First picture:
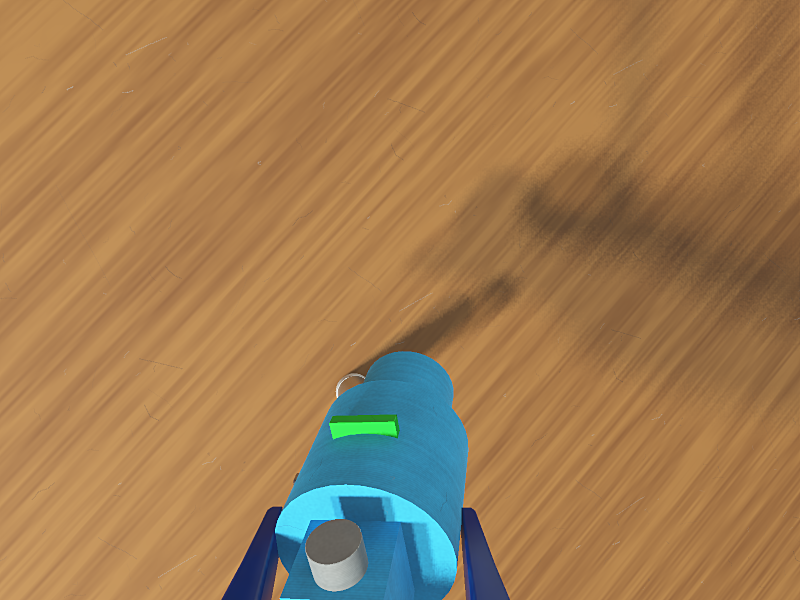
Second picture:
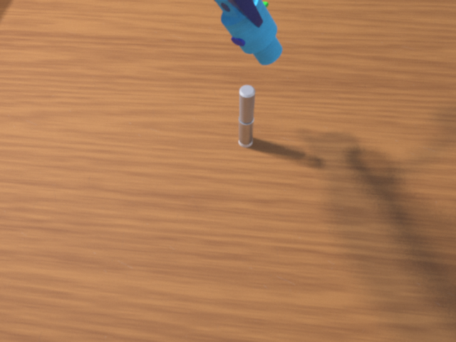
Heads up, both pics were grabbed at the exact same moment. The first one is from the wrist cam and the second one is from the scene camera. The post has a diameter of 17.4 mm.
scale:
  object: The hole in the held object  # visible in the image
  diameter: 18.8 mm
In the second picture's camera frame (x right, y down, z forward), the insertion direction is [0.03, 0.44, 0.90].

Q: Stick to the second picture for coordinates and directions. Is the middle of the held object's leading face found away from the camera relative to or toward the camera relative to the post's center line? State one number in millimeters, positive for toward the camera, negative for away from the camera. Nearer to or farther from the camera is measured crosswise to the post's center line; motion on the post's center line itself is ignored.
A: -21
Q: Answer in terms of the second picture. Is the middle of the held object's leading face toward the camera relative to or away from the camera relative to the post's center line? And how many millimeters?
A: away, 21 mm
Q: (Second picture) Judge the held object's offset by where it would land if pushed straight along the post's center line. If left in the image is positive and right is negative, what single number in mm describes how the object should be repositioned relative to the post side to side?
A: +21 mm
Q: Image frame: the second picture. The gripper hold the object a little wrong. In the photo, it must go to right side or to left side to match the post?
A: Left side
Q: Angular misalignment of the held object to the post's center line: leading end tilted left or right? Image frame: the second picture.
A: right
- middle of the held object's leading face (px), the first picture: [408, 389]
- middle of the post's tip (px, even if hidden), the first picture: [392, 453]
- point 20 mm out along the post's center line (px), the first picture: [404, 473]
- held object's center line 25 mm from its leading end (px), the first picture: [394, 443]
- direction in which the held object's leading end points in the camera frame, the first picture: [0.17, -0.43, 0.88]
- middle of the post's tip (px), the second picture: [247, 90]
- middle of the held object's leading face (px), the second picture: [270, 54]
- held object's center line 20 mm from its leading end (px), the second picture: [260, 40]
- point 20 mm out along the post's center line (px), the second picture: [247, 77]
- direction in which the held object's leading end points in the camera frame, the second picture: [0.55, 0.41, 0.73]
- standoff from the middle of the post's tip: 31 mm
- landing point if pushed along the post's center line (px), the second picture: [267, 76]
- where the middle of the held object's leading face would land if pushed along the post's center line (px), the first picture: [389, 371]
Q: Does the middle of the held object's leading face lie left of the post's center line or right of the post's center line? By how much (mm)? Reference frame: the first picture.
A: left, 1 mm
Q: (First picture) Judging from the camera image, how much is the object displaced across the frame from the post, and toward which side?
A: 1 mm toward the left
